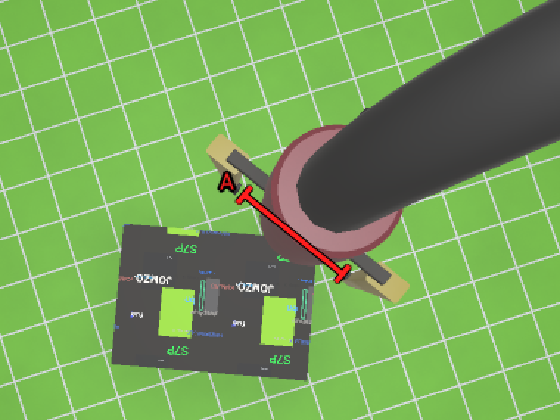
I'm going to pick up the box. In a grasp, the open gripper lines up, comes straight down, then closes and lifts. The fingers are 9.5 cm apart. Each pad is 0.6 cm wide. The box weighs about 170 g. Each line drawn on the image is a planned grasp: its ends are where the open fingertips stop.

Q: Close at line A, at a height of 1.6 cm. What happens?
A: It slips out as the fingers close.
